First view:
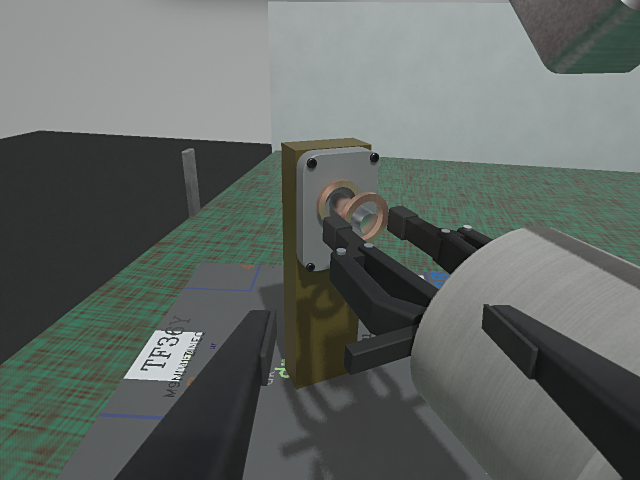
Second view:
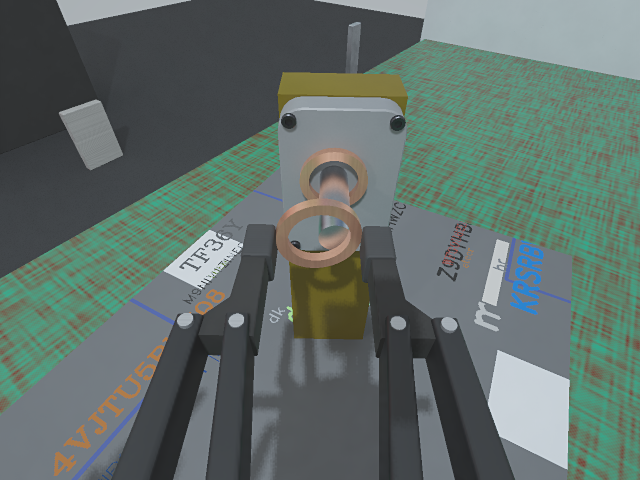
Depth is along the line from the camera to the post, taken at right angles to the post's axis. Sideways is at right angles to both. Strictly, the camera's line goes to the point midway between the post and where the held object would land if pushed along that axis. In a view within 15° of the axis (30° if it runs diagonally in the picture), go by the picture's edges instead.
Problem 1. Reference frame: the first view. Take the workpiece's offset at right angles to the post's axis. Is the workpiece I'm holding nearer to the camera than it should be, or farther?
It's nearer than it should be.

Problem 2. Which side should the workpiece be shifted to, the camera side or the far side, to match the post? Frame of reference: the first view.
The far side, 9 mm.

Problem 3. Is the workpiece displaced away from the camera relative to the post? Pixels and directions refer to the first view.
No

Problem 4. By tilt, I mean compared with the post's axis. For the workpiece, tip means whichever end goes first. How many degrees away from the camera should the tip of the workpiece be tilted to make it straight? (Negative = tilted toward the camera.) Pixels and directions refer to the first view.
6°

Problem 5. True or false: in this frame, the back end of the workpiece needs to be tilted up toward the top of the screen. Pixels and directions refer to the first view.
False

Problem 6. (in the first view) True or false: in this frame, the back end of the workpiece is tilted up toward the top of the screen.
True

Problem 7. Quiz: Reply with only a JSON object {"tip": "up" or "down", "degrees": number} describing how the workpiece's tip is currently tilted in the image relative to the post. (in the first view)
{"tip": "down", "degrees": 4}
